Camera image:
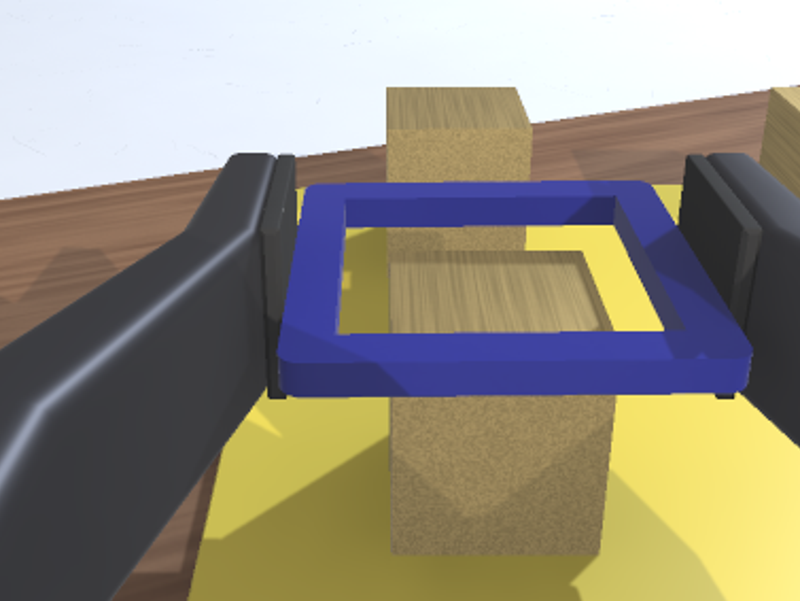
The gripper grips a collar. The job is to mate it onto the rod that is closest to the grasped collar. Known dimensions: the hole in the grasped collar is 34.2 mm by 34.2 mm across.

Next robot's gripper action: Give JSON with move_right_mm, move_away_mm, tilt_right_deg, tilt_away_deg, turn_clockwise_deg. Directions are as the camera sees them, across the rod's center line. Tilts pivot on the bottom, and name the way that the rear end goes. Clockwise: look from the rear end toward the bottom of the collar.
{"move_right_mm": 0.4, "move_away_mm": 2.5, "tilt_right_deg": 1, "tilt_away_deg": 0, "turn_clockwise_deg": 0}
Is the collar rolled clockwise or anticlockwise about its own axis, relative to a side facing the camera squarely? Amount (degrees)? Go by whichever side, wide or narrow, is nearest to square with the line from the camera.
Anticlockwise, 6°
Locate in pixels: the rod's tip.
(495, 295)
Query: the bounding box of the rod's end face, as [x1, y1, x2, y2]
[389, 250, 621, 349]
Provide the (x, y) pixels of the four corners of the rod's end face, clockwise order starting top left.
(389, 251), (582, 250), (621, 348), (391, 349)
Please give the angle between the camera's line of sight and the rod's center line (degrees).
63°
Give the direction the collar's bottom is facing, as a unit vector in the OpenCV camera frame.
[0.01, 0.90, 0.43]
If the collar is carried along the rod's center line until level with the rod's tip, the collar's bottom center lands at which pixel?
(491, 305)
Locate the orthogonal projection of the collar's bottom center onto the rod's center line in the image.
(496, 278)
